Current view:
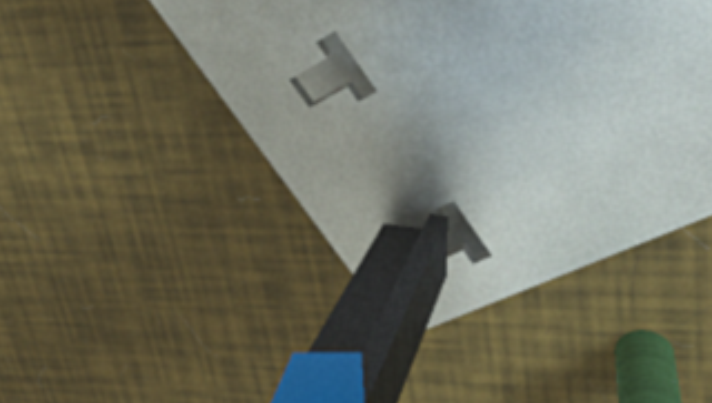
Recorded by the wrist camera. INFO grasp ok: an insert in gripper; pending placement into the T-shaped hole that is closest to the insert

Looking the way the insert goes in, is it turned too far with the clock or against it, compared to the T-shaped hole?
With it
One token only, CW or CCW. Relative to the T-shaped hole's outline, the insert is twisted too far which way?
CW
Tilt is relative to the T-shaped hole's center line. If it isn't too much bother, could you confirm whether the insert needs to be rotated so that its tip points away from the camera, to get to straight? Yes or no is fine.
No
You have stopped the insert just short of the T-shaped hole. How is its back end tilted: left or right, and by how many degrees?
Left, 5°
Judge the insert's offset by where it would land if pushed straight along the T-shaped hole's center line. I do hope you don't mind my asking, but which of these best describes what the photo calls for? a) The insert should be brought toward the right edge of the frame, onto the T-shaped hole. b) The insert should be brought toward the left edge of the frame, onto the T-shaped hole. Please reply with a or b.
a
